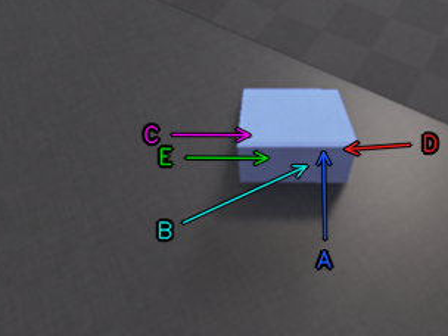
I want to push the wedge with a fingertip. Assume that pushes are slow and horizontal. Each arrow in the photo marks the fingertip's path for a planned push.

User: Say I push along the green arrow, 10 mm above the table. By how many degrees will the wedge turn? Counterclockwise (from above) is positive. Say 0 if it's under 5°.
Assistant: 20

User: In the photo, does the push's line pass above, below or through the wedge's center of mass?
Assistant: Below it

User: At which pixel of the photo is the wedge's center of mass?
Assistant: [293, 134]

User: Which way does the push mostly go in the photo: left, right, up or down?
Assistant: right
